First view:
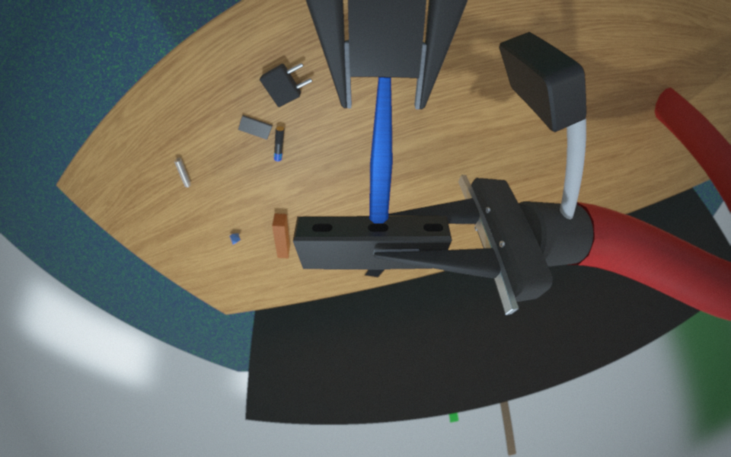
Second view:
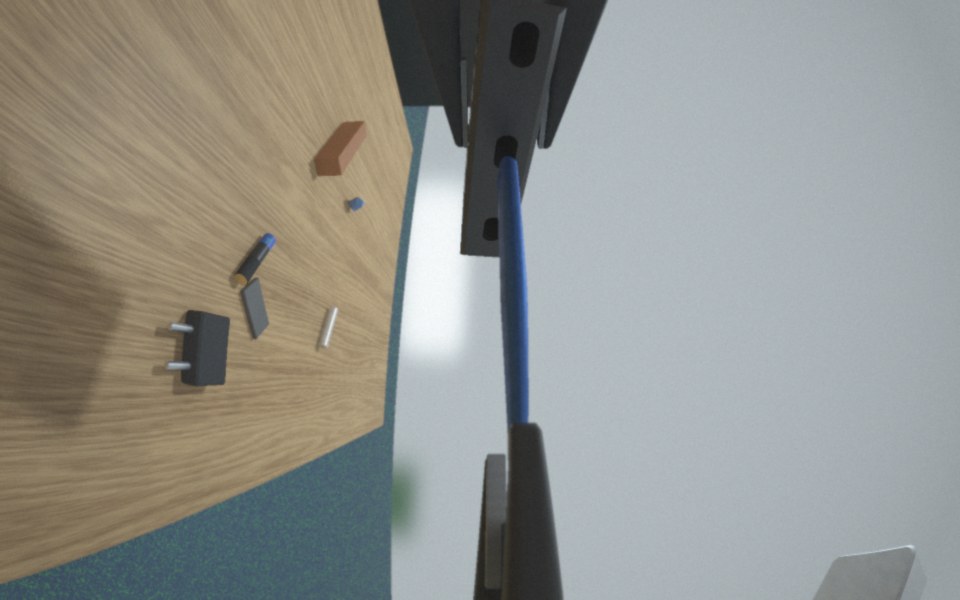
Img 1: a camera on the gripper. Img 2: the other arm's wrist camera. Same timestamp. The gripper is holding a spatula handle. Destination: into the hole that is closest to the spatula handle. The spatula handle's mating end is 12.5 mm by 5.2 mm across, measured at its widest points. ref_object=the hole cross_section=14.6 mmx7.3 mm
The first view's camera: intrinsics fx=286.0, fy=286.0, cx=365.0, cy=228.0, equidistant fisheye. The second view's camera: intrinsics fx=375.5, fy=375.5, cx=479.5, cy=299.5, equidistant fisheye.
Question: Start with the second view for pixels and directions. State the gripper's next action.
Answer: It's lined up and straight, so push it straight in.
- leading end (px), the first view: [378, 221]
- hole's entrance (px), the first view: [378, 227]
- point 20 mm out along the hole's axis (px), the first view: [379, 208]
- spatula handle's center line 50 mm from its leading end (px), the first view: [381, 163]
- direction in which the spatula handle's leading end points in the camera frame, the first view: [0.00, 0.61, 0.79]
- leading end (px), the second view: [506, 165]
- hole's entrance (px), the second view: [505, 153]
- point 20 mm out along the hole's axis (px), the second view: [508, 192]
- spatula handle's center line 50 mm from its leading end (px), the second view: [513, 298]
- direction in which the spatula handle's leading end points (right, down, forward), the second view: [0.01, -0.85, 0.52]
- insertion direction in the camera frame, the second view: [0.01, -0.85, 0.52]
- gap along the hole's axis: 6.8 mm
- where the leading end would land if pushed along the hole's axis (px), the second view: [505, 153]
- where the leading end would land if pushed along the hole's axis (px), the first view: [378, 227]
